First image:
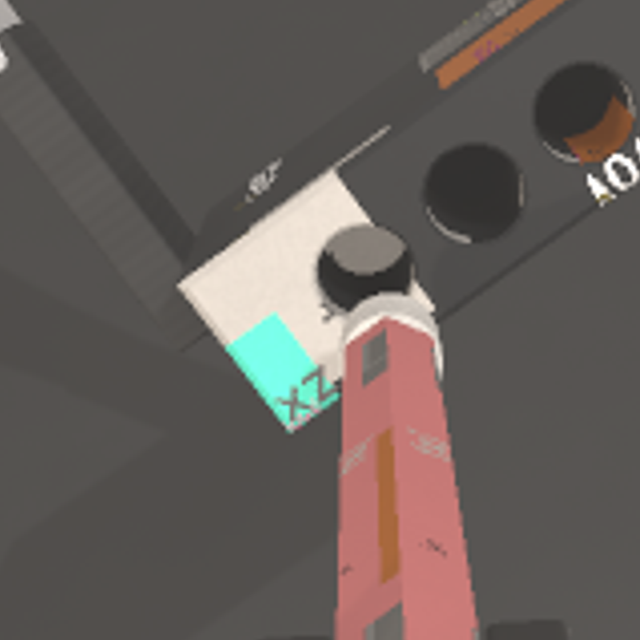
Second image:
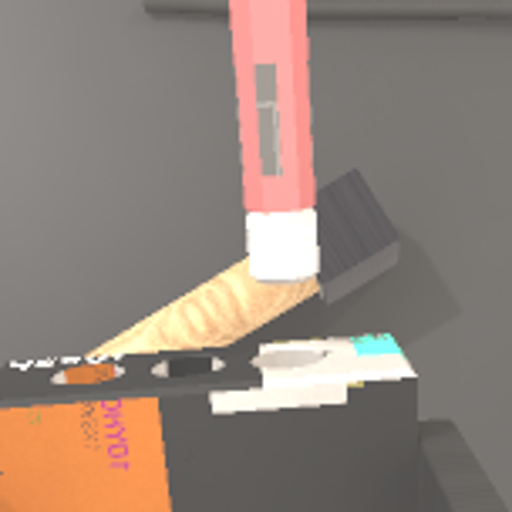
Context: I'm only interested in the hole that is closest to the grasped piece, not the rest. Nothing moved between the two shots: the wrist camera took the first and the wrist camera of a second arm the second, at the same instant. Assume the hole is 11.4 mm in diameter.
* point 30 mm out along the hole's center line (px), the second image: (274, 157)
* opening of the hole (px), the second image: (287, 356)
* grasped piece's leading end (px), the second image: (284, 278)
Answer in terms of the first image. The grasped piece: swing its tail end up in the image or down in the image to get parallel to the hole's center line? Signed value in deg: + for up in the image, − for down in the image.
0
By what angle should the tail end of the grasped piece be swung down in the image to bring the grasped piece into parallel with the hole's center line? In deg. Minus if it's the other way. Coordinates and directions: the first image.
0
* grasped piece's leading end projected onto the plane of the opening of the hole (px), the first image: (388, 315)
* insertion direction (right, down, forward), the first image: [-0.04, -0.12, 0.99]
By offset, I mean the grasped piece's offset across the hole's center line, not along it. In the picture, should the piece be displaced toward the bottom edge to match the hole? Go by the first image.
No
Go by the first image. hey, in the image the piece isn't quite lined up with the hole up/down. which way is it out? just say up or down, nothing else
down
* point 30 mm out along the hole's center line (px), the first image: (365, 341)
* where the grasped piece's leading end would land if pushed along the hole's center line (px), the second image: (288, 347)
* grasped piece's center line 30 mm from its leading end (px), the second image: (272, 73)
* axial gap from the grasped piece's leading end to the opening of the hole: 11.1 mm
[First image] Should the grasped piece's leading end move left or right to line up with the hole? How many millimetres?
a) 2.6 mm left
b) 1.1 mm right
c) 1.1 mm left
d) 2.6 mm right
a
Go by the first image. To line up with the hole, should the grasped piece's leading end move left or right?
left
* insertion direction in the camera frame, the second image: [0.07, 0.92, 0.38]
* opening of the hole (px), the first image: (365, 275)
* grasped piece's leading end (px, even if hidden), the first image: (389, 339)
